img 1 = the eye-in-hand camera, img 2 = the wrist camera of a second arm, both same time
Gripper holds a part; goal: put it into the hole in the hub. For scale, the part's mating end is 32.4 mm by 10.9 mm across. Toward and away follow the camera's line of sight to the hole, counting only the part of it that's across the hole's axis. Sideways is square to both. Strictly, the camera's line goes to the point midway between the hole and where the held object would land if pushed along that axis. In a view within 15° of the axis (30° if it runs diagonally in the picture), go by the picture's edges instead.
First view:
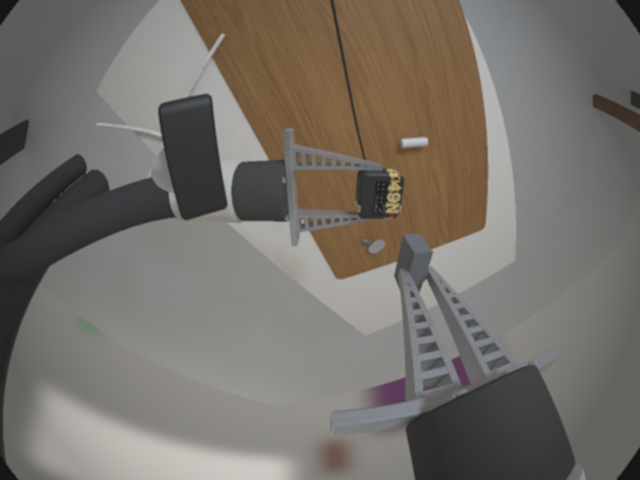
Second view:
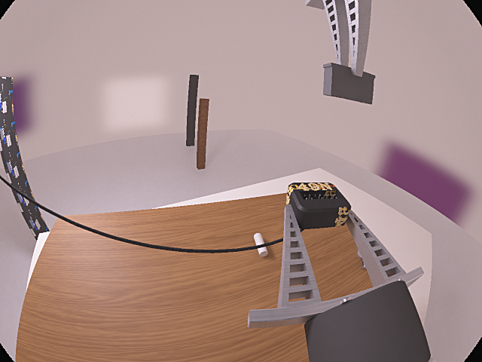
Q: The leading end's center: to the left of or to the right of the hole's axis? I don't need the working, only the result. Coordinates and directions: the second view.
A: Right

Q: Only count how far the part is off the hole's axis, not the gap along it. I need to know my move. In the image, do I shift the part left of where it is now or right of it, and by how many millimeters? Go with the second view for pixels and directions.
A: Left of it, 6.9 mm

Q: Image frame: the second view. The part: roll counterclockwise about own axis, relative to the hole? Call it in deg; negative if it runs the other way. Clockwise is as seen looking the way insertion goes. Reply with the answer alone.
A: 0.0
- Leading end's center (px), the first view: (406, 255)
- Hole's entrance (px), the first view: (380, 198)
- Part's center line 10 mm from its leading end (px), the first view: (411, 265)
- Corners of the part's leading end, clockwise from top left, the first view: (402, 233), (419, 233), (408, 274), (393, 275)
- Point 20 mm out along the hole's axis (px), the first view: (386, 209)
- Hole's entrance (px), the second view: (321, 194)
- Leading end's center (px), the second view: (348, 99)
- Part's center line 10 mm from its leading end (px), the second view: (349, 84)
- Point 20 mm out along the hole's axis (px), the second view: (327, 169)
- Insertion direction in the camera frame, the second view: [0.00, 0.89, 0.46]
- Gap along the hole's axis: 68.9 mm
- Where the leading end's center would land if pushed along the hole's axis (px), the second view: (330, 194)
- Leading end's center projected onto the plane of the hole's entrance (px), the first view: (379, 207)

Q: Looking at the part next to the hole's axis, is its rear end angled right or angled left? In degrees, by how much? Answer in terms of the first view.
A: 0.0 deg
